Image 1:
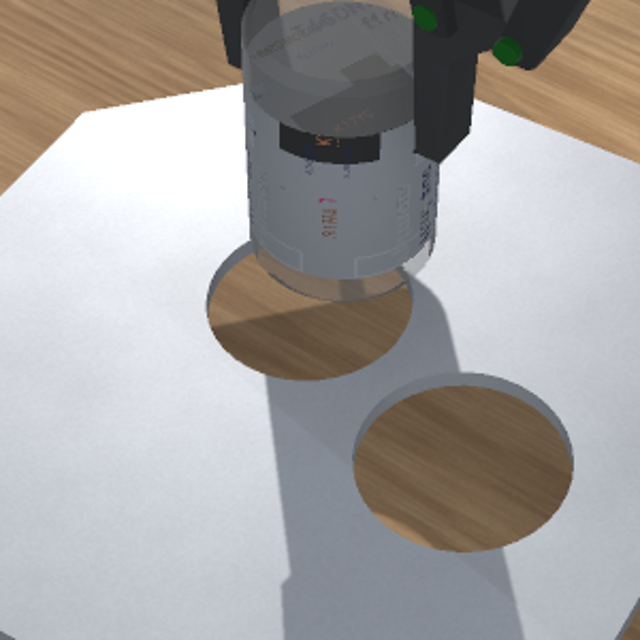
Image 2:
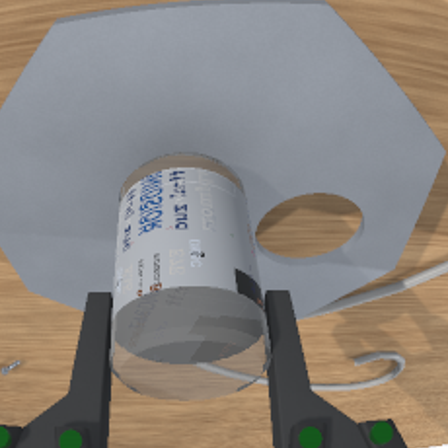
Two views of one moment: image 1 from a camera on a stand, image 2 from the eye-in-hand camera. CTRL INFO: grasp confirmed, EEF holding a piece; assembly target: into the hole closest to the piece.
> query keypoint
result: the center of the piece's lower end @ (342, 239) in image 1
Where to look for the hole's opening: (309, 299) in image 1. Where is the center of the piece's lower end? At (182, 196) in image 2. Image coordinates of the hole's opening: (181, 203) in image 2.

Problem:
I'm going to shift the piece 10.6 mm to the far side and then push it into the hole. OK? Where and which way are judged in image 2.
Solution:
Yes. It's already straight, so go ahead.
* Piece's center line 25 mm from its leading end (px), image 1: (343, 144)
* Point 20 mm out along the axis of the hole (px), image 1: (305, 227)
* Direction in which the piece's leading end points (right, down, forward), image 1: [-0.04, 0.68, 0.73]
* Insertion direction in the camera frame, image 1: [0.00, 0.68, 0.74]
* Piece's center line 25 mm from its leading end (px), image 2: (186, 265)
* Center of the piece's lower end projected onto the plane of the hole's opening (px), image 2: (182, 178)
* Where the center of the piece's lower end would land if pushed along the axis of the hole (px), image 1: (344, 266)

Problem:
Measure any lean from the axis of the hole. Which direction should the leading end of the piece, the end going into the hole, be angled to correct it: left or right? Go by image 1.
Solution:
right

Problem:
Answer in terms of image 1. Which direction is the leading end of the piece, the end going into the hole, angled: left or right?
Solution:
left
